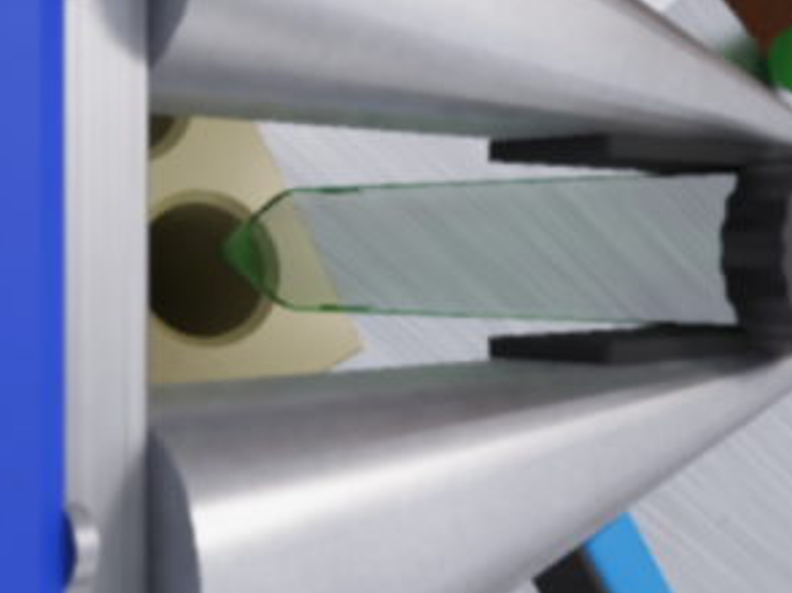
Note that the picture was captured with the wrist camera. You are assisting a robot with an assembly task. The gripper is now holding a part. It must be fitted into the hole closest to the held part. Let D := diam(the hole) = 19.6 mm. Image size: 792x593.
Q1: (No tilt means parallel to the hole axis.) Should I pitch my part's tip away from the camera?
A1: Yes.
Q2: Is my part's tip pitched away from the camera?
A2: No.
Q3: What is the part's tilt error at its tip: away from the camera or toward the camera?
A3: The tip is off by 4.0° toward the camera.
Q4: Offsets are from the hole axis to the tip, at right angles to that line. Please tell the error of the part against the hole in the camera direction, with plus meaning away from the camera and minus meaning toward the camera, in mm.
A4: -3.5 mm
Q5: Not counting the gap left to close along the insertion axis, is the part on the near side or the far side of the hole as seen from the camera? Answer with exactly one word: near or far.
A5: near
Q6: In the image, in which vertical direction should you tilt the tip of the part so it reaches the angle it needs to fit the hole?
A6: Down
